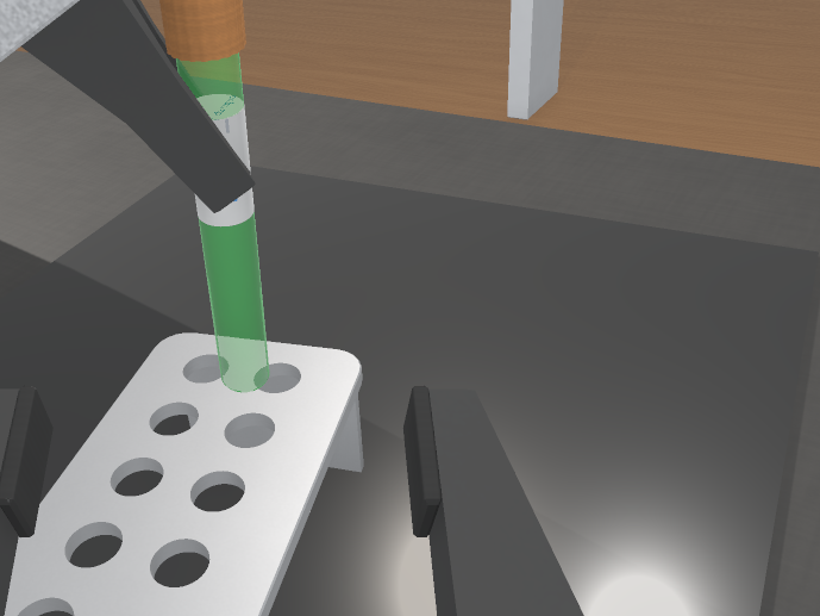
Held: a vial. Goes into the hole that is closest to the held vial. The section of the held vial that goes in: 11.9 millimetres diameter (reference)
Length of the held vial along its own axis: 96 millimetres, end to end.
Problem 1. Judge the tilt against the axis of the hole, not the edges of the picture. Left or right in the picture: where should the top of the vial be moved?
Left

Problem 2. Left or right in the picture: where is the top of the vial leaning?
Right

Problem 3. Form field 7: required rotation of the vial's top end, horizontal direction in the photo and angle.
Left, 2°

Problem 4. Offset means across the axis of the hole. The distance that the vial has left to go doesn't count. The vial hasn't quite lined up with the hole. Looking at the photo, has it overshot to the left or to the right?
It has overshot to the right.

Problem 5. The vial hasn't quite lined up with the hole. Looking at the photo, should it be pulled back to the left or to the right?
It should be pulled back to the left.

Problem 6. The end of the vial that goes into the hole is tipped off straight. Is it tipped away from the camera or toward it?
away

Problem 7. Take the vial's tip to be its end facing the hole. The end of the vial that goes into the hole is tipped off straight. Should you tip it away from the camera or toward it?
toward

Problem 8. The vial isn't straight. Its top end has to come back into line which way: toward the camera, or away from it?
away
